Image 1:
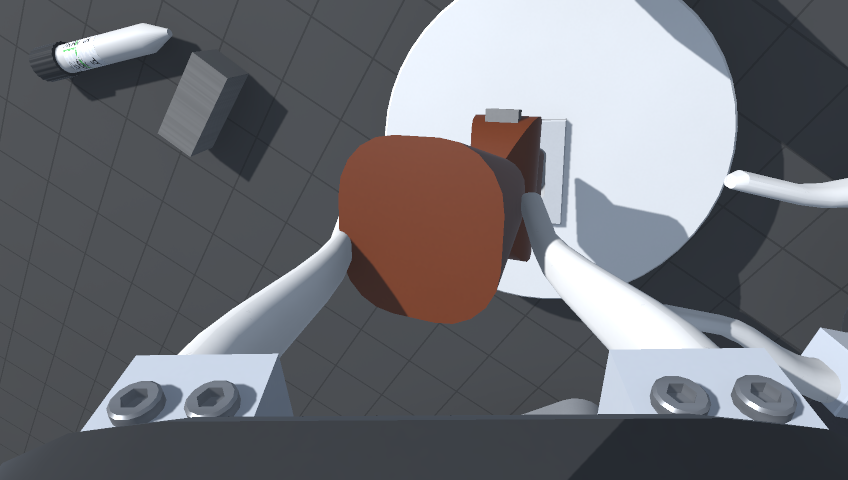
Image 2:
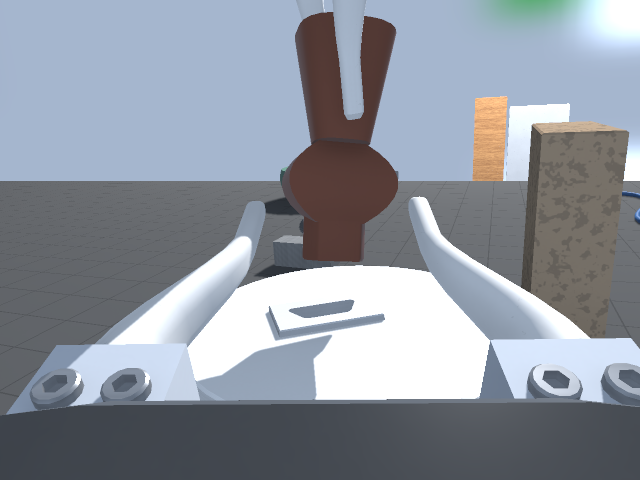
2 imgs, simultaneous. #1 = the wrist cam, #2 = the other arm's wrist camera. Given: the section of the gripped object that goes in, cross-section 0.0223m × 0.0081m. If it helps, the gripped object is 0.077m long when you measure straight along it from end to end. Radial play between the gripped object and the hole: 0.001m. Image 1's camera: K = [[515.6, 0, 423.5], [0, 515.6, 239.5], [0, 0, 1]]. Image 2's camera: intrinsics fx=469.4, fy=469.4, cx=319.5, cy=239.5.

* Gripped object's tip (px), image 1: [529, 175]
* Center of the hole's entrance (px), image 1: [530, 174]
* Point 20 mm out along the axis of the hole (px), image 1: [528, 193]
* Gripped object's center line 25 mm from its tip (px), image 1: [505, 187]
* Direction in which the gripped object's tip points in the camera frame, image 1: [0.44, -0.24, 0.87]
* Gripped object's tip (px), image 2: [335, 260]
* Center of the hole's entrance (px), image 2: [324, 309]
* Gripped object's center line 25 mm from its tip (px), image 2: [338, 188]
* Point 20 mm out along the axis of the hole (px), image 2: [321, 255]
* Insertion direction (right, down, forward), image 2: [0.05, 0.96, 0.27]
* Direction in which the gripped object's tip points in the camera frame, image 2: [-0.04, 1.00, 0.00]
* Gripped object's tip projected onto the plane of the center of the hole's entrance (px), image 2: [338, 307]
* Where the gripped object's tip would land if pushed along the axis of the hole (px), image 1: [531, 160]

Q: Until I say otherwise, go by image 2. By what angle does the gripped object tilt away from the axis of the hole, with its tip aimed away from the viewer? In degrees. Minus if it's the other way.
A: -16

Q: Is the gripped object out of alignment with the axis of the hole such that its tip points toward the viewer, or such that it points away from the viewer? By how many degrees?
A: 16 degrees toward

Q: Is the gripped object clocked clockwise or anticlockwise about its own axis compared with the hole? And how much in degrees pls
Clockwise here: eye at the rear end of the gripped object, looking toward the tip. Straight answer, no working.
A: 2 degrees clockwise

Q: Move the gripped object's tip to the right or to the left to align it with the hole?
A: Left

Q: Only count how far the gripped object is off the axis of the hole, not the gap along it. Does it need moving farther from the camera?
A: No.

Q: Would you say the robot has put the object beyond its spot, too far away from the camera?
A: Yes

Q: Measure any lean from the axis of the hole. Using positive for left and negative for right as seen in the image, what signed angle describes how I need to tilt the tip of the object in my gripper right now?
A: -5°

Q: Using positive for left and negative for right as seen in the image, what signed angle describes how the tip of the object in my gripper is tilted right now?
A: 5°

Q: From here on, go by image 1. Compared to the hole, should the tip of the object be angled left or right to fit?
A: Left.
